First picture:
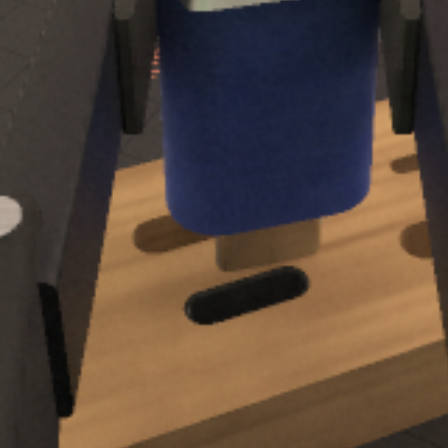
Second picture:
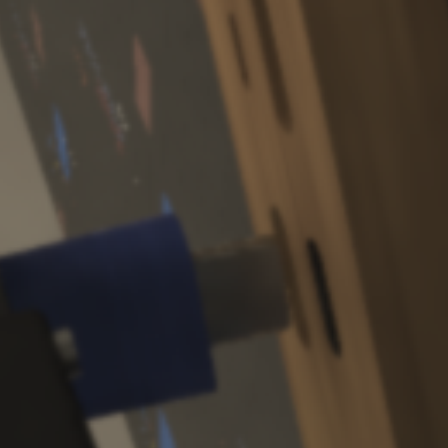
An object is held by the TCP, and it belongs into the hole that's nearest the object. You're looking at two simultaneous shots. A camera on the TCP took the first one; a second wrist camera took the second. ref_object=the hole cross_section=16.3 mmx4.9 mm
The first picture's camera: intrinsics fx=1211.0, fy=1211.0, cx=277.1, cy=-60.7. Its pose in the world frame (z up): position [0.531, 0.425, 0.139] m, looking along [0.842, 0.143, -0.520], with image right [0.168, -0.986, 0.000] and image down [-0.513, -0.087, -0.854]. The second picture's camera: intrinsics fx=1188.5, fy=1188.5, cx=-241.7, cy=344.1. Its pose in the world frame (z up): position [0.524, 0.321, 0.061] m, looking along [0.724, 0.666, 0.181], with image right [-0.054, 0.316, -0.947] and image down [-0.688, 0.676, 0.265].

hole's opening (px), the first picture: (247, 294)
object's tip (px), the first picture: (268, 256)
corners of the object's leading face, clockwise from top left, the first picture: (216, 259), (313, 240), (319, 254), (221, 273)
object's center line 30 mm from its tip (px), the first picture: (268, 70)
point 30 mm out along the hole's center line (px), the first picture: (244, 118)
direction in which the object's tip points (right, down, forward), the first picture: [-0.01, 0.87, 0.49]
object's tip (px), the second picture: (282, 281)
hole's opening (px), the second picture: (324, 298)
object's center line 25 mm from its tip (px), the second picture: (98, 325)
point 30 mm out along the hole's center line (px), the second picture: (103, 356)
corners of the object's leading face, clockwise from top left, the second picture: (271, 233), (276, 238), (293, 328), (287, 322)
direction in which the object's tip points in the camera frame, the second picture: [0.95, -0.24, -0.21]
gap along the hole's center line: 4.5 mm
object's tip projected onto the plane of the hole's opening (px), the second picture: (315, 272)
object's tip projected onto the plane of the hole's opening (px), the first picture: (268, 280)

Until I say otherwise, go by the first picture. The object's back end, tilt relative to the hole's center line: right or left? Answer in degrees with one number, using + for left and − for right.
-0.4

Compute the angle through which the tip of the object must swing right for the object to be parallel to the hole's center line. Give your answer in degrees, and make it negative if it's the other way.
+0.4

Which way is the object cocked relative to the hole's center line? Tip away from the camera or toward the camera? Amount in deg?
toward, 2.0°

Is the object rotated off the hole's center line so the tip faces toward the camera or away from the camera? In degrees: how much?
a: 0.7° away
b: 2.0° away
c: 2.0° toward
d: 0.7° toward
c

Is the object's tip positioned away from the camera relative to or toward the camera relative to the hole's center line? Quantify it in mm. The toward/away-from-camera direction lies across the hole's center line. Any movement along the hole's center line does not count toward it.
away, 2.4 mm

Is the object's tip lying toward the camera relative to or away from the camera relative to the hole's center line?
away

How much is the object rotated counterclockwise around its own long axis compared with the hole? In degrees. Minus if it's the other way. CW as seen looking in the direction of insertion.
-6.1

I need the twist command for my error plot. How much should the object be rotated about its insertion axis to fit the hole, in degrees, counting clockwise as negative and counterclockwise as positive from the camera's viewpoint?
6.1°

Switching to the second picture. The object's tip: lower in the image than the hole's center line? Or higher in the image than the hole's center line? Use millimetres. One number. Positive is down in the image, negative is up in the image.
-3.7

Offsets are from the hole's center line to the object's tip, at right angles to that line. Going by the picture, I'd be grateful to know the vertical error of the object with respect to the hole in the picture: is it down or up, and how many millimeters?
Up, 3.7 mm
